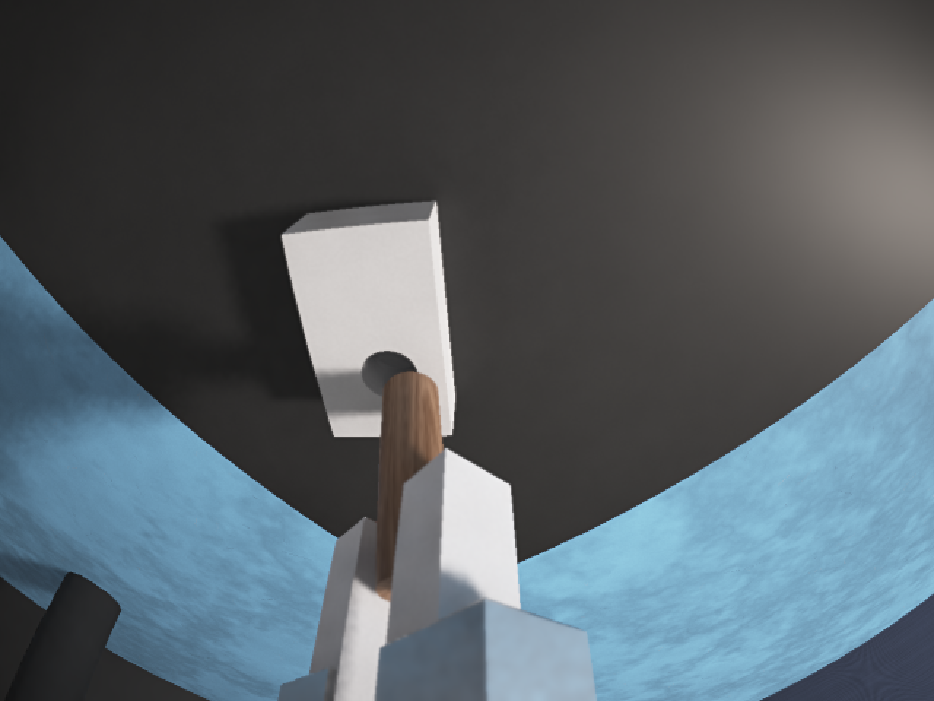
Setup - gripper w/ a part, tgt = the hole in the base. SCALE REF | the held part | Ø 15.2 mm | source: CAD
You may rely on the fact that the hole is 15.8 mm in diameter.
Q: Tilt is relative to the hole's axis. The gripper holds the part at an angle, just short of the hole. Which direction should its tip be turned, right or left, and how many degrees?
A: Right, 8 degrees
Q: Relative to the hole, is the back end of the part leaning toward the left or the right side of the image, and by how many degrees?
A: Toward the right side, 8 degrees
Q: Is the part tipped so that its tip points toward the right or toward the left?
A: Its tip points toward the left.
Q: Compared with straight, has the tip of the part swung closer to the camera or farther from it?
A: closer
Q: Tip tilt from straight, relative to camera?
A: 3° toward the camera.
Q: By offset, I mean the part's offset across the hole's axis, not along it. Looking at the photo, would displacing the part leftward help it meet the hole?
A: Yes
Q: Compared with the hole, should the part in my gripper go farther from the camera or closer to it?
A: It should go closer to the camera.
